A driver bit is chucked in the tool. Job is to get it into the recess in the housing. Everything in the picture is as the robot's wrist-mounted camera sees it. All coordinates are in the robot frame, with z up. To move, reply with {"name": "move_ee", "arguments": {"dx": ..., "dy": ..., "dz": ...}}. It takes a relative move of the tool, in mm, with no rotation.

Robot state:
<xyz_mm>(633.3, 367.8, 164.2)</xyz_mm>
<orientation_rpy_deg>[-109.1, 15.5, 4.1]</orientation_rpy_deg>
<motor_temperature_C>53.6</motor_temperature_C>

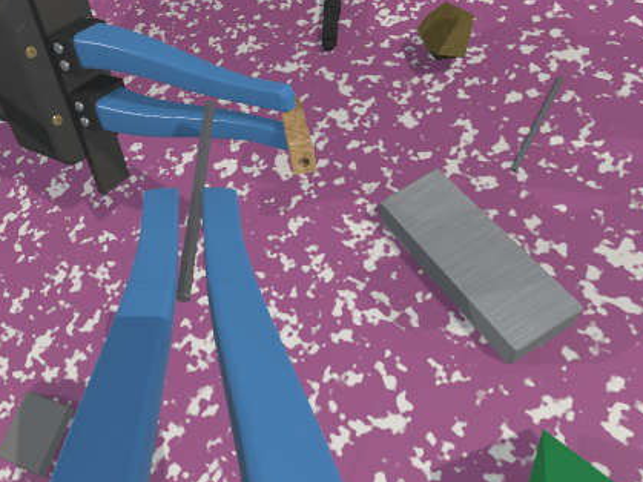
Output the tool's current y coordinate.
367.8 mm
